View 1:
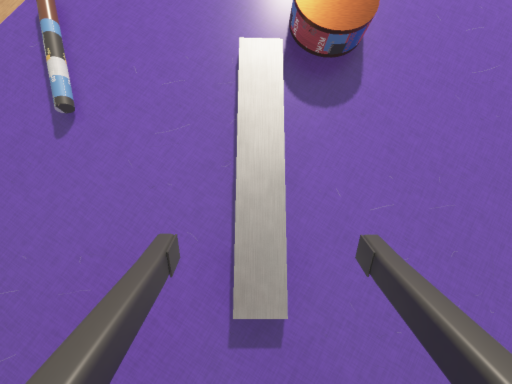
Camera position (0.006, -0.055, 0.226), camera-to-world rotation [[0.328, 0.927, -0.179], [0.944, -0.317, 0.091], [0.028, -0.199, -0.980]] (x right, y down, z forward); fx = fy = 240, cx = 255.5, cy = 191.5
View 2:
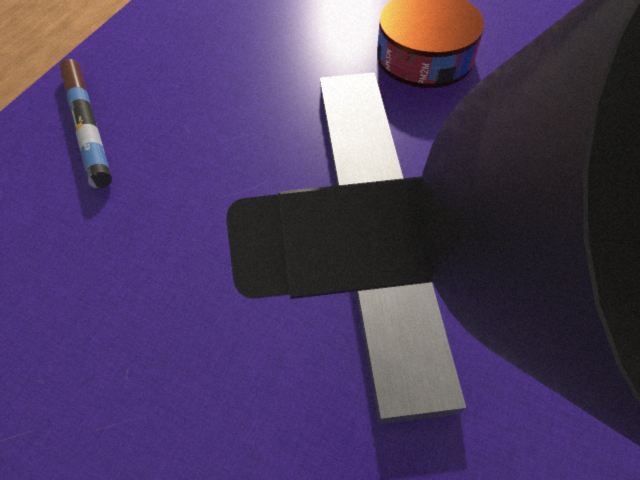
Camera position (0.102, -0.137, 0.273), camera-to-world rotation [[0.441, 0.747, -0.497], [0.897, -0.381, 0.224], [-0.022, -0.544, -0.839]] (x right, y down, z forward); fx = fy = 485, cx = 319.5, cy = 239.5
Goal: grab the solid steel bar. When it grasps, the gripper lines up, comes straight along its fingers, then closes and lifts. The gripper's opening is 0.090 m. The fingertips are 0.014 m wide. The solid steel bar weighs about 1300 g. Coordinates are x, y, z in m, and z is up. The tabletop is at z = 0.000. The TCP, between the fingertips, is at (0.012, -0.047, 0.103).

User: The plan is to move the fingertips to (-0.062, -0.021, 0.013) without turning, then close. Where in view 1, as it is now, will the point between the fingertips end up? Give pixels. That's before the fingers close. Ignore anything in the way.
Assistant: (259, 157)

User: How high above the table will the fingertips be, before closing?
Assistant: 0.013 m

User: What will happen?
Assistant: It's held firmly, and lifts cleanly.
